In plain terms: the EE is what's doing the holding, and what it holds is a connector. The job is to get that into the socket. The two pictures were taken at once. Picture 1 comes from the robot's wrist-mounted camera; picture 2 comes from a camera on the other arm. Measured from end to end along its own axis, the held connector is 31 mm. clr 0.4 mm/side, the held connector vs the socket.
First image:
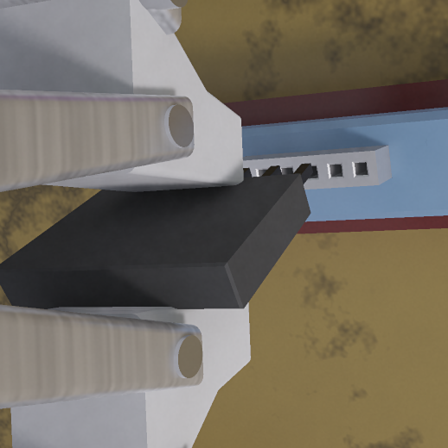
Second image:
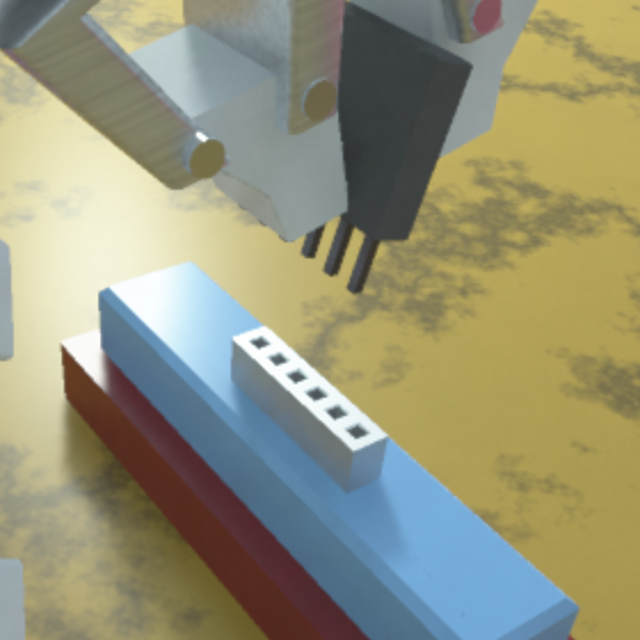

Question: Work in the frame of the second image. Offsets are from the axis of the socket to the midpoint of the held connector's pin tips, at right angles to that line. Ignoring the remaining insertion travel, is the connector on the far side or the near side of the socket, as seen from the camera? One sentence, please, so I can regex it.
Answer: It is on the near side.
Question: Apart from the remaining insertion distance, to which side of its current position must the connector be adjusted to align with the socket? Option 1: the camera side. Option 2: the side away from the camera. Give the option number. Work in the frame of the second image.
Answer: 2
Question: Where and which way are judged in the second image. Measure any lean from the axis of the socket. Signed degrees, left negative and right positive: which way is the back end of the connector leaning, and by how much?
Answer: +12°
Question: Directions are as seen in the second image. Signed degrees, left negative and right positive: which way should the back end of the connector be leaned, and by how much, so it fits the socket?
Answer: -12°
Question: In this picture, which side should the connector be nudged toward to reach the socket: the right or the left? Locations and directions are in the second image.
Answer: It should be nudged toward the right.
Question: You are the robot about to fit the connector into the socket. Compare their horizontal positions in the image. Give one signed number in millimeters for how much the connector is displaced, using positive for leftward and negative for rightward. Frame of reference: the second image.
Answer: +3.5 mm
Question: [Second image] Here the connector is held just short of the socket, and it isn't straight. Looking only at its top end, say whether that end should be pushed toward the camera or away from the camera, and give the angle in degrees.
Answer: Toward the camera, 11°
